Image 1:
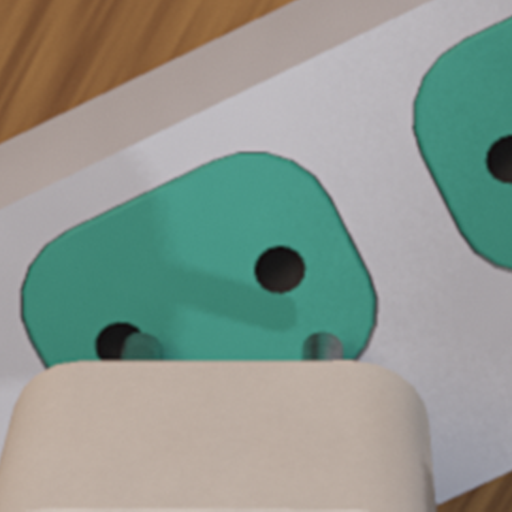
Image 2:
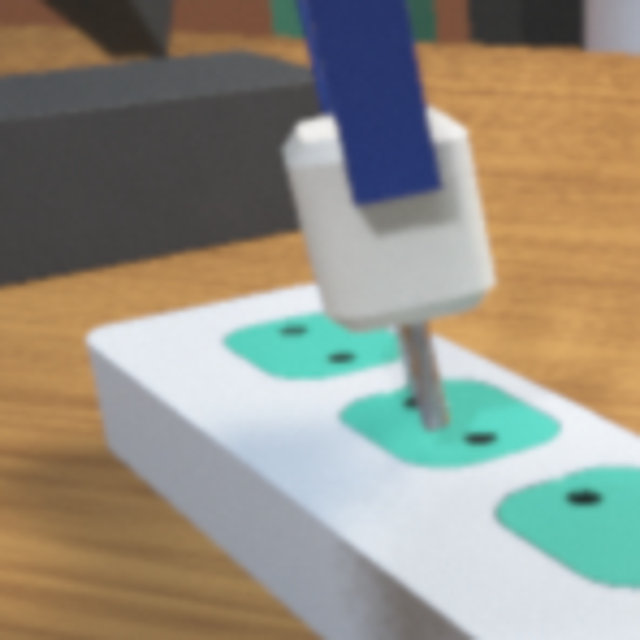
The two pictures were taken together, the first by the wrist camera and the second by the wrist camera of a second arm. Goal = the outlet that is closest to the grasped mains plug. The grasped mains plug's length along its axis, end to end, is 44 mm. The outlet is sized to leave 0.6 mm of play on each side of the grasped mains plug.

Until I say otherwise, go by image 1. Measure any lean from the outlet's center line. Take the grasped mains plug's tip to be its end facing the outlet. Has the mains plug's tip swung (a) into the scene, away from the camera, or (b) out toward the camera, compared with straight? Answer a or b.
b
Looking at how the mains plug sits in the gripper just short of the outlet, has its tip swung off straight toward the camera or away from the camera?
Its tip has swung 7° toward the camera.
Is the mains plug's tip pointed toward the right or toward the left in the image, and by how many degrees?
Toward the right, 7°
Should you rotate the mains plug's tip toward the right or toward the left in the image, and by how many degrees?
Toward the left, 7°
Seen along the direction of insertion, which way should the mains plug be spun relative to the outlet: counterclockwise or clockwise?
It should be spun counterclockwise.
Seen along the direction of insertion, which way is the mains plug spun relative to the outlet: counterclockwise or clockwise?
It's spun clockwise.
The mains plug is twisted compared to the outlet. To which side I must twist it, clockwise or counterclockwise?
Counterclockwise
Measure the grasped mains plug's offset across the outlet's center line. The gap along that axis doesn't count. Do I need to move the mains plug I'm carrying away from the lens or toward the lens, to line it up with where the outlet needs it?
I need to move it toward the lens.
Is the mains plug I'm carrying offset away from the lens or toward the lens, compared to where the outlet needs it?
It's offset away from the lens.
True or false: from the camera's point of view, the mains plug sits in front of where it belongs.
False
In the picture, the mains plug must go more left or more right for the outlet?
More left
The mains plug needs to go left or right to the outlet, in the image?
Left
